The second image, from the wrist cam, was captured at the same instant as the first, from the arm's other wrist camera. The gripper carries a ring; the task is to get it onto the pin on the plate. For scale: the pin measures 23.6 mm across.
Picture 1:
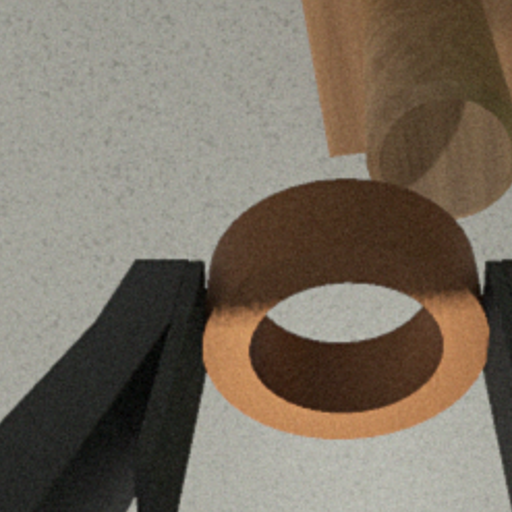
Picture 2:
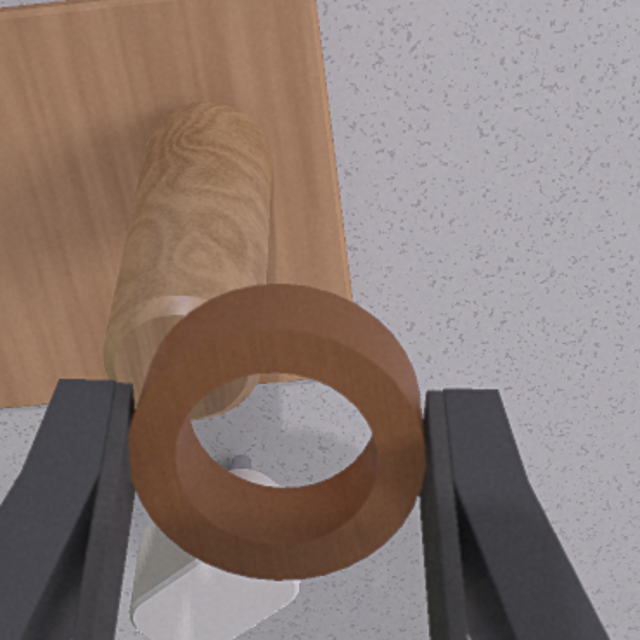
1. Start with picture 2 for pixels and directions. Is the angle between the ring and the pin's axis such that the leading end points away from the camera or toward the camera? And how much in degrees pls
away, 10 deg
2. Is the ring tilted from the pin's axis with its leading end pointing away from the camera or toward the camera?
away
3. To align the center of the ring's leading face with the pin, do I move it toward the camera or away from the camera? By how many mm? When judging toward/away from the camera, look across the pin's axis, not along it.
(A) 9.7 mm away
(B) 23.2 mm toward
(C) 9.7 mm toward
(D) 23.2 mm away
A
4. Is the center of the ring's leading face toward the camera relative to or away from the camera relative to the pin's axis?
toward
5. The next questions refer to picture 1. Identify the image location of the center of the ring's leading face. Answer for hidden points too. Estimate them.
(342, 281)
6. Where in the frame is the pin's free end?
(445, 159)
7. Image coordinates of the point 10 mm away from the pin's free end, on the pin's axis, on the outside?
(451, 193)
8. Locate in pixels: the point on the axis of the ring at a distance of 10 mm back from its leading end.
(345, 335)
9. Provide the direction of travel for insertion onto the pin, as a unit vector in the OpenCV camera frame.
[0.00, -0.54, 0.84]
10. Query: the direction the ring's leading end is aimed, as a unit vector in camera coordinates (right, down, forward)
[-0.04, -0.68, 0.73]
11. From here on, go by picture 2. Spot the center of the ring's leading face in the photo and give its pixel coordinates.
(282, 408)
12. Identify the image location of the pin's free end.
(181, 368)
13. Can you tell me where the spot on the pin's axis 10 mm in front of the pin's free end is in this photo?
(175, 412)
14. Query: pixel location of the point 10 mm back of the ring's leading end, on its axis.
(278, 448)
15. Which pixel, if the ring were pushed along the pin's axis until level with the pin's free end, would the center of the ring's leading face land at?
(284, 323)
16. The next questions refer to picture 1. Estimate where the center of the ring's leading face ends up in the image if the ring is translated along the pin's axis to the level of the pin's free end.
(343, 210)
